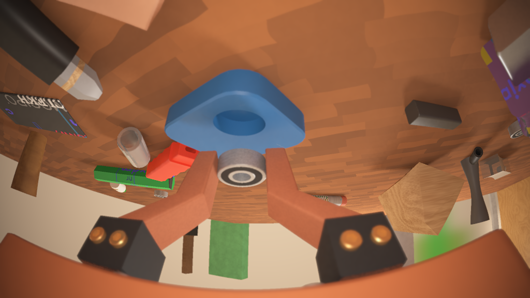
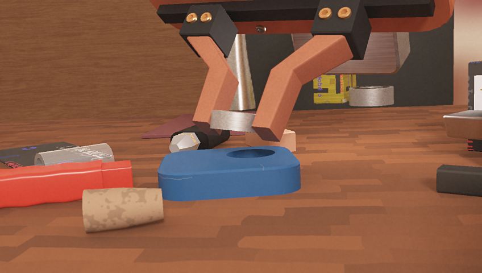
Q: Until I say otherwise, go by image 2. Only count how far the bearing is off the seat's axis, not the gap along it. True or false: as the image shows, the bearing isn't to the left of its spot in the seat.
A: False
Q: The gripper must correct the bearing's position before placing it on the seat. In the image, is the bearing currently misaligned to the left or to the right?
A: To the left
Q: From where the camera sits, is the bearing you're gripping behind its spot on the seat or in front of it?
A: In front
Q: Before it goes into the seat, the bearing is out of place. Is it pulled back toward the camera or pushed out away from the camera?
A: Pulled back
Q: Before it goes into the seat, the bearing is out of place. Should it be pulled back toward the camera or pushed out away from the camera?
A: Pushed out
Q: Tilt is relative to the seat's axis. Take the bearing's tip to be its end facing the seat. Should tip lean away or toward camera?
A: away
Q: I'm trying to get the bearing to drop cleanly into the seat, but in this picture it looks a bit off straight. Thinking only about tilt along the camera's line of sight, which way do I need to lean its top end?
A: Toward the camera
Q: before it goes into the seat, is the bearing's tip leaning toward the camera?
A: yes
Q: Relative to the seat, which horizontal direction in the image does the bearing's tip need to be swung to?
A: Right
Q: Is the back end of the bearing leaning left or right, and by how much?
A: Right, 9°
